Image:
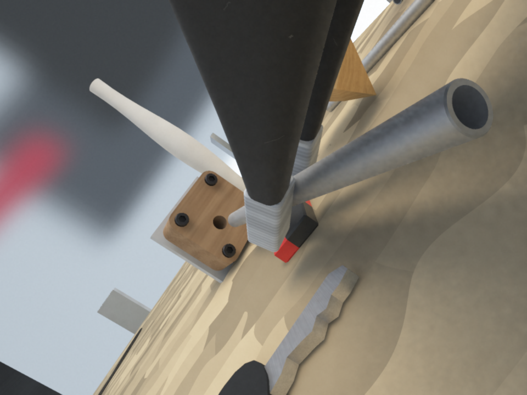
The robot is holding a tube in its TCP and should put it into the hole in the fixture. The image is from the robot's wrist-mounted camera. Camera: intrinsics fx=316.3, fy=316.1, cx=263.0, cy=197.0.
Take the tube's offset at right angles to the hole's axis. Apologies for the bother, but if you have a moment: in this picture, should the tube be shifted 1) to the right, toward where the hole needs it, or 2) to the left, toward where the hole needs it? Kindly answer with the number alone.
2

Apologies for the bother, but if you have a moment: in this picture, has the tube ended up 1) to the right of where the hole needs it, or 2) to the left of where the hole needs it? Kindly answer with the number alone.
1

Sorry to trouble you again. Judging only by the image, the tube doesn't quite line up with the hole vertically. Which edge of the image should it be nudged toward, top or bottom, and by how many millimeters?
Top, 5.1 mm

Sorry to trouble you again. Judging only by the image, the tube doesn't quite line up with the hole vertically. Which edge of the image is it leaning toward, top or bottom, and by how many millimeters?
Bottom, 5.1 mm

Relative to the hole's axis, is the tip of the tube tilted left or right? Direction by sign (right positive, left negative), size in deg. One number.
6.7

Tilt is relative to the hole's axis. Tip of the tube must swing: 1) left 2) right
1

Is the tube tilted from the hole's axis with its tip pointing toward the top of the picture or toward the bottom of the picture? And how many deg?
Up, 15.5°

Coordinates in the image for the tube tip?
(235, 219)

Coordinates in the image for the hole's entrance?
(220, 222)

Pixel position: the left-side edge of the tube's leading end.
(227, 218)

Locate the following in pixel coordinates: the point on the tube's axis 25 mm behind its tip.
(249, 212)

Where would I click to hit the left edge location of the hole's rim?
(212, 221)

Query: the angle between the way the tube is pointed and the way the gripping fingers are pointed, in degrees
30.5°

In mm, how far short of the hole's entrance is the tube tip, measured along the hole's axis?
18.1 mm

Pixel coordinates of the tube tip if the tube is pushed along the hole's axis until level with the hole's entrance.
(222, 232)

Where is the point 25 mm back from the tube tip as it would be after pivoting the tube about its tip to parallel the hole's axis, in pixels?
(258, 196)
